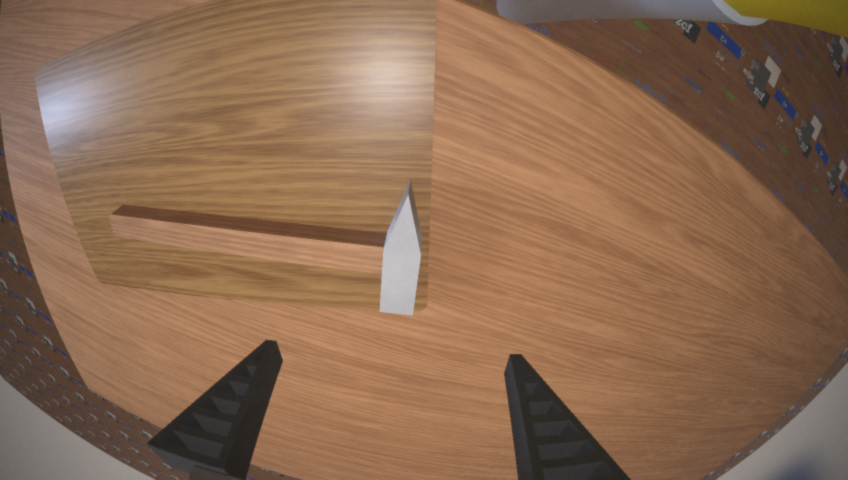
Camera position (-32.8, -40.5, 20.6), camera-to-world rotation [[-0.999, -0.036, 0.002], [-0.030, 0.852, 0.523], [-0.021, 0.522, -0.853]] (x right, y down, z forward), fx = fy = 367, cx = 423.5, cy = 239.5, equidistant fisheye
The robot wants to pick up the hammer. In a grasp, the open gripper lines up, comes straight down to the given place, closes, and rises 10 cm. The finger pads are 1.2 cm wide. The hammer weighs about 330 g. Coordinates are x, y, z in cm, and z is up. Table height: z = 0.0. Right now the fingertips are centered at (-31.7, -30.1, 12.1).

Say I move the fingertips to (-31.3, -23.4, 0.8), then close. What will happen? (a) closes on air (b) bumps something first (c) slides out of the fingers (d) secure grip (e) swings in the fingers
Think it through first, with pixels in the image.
Open fingertips: (344, 295) and (462, 300)
Their height above the table: 0.8 cm
Way in: clear.
The fingers overlap it by 1.5 cm from their tips.
Width at the pads: 2.2 cm
Once gripped, the pads press on it head-on.
Weight: about 330 g
Center of mass: (373, 257), 3.9 cm horizontally from the middle of where it's gripped
The pads can hold that.
Answer: d
